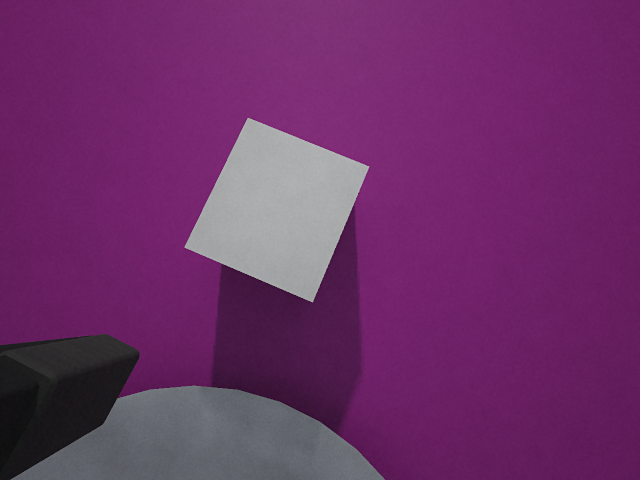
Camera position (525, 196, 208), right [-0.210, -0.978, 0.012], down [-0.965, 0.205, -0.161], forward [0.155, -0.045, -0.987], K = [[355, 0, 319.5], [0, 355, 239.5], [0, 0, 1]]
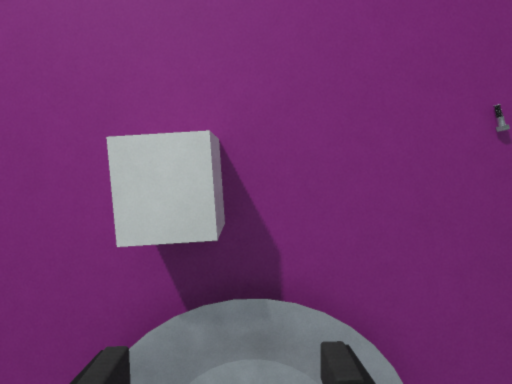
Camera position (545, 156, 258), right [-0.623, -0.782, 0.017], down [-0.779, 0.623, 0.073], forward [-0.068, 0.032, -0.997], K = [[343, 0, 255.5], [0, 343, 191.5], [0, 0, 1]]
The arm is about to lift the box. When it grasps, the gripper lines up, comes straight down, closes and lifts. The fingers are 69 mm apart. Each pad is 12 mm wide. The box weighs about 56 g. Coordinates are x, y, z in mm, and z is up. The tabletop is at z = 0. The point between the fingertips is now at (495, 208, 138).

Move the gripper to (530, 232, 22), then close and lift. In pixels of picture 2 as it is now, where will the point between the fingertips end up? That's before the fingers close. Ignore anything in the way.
(178, 251)

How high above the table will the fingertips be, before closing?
22 mm

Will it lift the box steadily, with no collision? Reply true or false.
false
